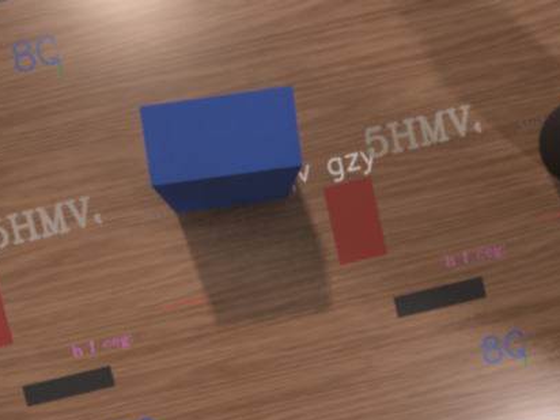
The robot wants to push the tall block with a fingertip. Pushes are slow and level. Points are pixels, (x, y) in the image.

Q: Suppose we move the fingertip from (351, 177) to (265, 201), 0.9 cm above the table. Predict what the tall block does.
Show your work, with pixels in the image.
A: In the image, it goes mostly left.
The center of mass is at (225, 159). Projected to the push's height, it's at (227, 173).
The push's line passes below the center of mass.
Pushing left, below the center of mass, turns it clockwise.
Answer: It slides, and turns clockwise by about 20° (seen from above).
